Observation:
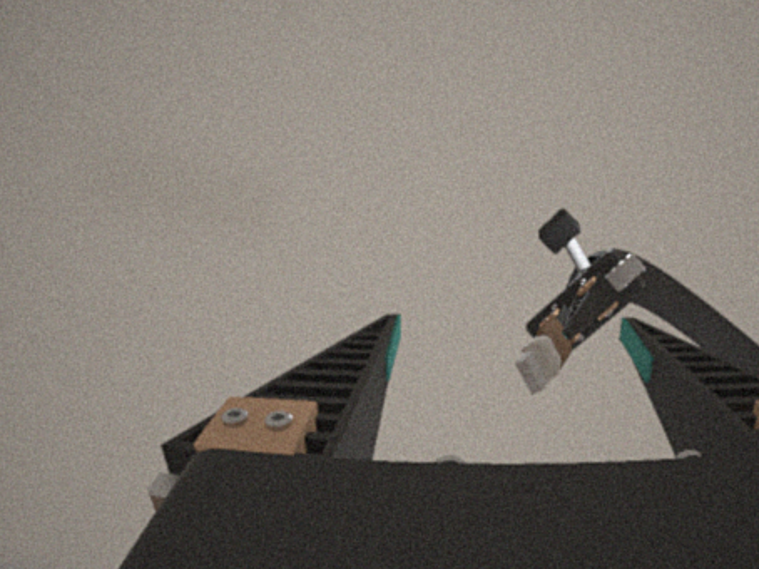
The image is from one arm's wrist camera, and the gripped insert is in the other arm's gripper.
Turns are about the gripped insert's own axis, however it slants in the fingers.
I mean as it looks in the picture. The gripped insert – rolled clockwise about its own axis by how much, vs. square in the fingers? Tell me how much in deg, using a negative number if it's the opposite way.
14.2
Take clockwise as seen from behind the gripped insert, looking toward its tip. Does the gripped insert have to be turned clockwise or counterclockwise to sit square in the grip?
clockwise
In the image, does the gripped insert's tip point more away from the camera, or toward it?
toward
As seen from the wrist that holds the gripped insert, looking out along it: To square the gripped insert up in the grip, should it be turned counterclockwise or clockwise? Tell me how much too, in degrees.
clockwise, 14.2°
